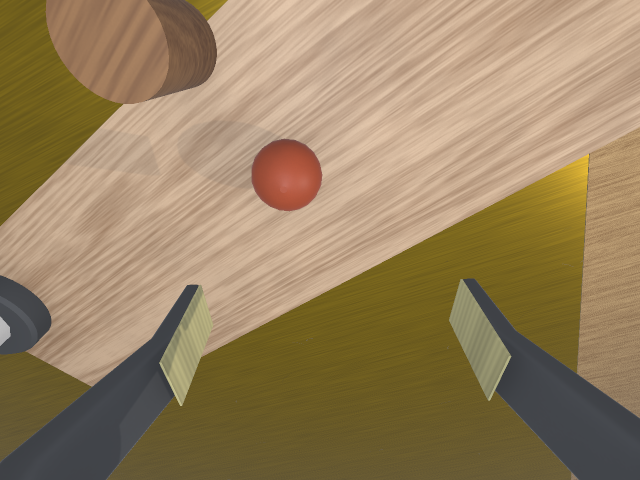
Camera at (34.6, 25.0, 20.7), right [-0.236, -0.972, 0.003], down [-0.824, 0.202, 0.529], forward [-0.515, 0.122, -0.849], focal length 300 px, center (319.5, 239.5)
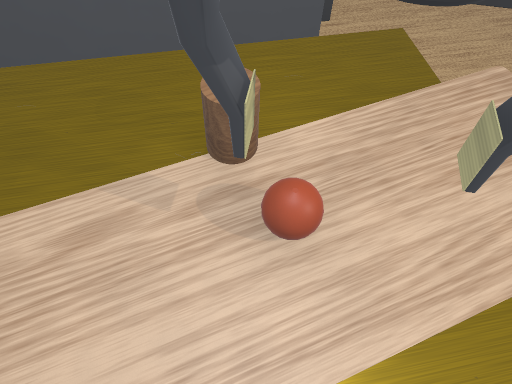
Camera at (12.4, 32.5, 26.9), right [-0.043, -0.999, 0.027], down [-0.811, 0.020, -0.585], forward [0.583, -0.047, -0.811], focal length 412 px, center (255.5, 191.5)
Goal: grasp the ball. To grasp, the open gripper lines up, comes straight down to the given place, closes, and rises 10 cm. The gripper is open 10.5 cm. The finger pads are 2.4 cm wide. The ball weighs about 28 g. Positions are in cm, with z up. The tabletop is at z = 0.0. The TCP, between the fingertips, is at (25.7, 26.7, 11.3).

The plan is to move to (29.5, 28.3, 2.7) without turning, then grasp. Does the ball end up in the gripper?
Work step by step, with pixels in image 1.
Open fingertips: (199, 164) and (372, 160)
Their height above the table: 2.7 cm
Way in: clear.
The fingers overlap it by 1.8 cm from their tips.
Width at the pads: 4.3 cm
Once gripped, the pads press on it about 10° from head-on.
Weight: about 28 g
Center of mass: (287, 175), 1.0 cm horizontally from the middle of where it's gripped
The pads can hold that.
Answer: Yes.
